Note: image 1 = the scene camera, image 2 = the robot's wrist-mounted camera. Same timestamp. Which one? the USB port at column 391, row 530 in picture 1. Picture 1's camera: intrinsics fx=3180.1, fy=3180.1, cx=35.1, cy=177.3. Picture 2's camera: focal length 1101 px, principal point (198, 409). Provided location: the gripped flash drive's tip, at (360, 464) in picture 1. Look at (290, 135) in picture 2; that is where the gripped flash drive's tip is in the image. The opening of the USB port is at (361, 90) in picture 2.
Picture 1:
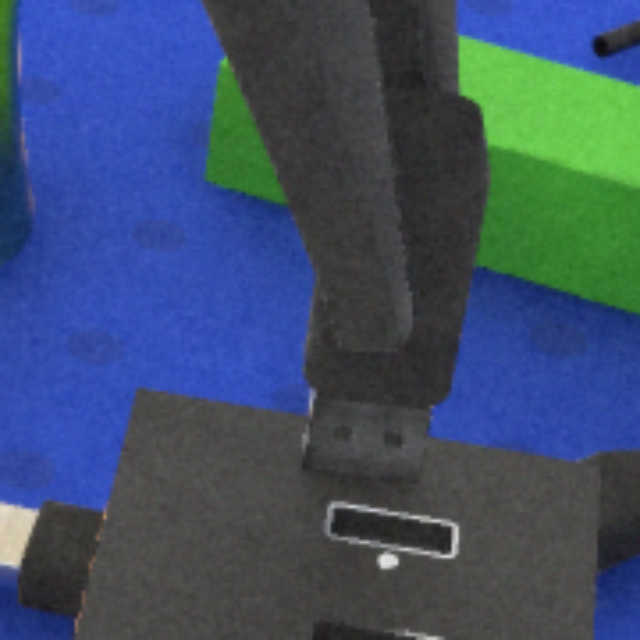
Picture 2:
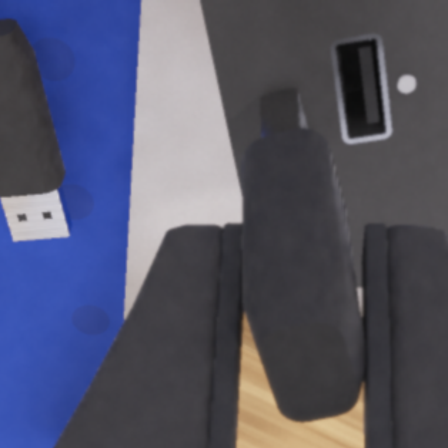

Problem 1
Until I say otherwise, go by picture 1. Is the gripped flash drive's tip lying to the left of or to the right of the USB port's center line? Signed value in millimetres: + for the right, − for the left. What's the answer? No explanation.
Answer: -4.3
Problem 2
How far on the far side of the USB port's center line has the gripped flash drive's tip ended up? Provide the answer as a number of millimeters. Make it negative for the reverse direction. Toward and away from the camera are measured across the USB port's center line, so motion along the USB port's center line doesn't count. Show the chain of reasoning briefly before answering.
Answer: Picture 1: leading end at (360, 464), USB port at (391, 530)
Picture 2: leading end at (290, 135), USB port at (361, 90)
Let g be the gap along the axis, d the offset away from picture 1's camera, and s the offset to the right in picture 1
s ≈ -4.3 mm
In picture 1 it looks 6.1 mm out along the axis: 0.78 g + 0.63 d + 0.01 s = 6.1
In picture 2 it looks -8.9 mm across the axis (right is positive): -1.0 d - 0.02 s = -8.9
Solving: g = 0.6 mm, d = 9.0 mm
Answer: 9.0
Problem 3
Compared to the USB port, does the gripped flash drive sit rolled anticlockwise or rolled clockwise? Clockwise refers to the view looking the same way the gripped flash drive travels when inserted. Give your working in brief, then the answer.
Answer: Across its leading end, its midline runs from (302, 457) to (418, 470)
Matched to the USB port, that would run from (302, 454) to (418, 474)
So it's rolled about 5° anticlockwise
Answer: anticlockwise
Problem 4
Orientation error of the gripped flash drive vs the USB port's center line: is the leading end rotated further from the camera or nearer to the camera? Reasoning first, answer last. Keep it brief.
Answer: Leading end at (360, 464)
30 mm back along its center line: (400, 233)
If it were straight, that would be at (401, 224)
The difference has a component of 8.6 px nearer to the camera
At about 5.66 px/mm, that's 8.6 / 5.66 = 1.5 mm
Its back end leans asin(1.5 / 30) = 3° that way, so its leading end points further from the camera
Answer: further
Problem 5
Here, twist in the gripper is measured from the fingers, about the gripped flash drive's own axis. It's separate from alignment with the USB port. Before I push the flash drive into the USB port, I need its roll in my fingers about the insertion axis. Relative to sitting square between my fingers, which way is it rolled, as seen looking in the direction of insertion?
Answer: Counterclockwise
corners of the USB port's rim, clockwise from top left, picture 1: (333, 505), (454, 526), (450, 555), (329, 534)
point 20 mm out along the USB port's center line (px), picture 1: (420, 371)
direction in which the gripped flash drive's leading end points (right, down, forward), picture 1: [-0.07, 0.80, 0.59]
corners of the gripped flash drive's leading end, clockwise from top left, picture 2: (259, 96), (296, 86), (320, 173), (284, 182)
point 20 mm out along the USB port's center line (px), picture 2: (368, 180)
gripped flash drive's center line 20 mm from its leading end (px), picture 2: (297, 227)
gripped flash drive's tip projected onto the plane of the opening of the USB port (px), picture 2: (290, 133)
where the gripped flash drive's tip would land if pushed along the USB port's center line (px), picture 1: (359, 468)
